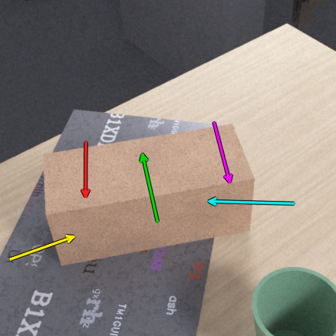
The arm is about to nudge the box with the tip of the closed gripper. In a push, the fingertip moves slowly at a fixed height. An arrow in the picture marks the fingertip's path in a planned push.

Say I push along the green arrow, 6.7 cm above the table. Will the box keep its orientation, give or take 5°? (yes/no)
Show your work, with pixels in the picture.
The push goes from (157, 221) to (142, 154).
In the picture, it goes mostly up.
The center of mass is at (148, 193). Projected to the push's height, it's at (146, 173).
The push's line passes through the center of mass.
Pushing up, through the center of mass, slides it with almost no turn.
Answer: yes
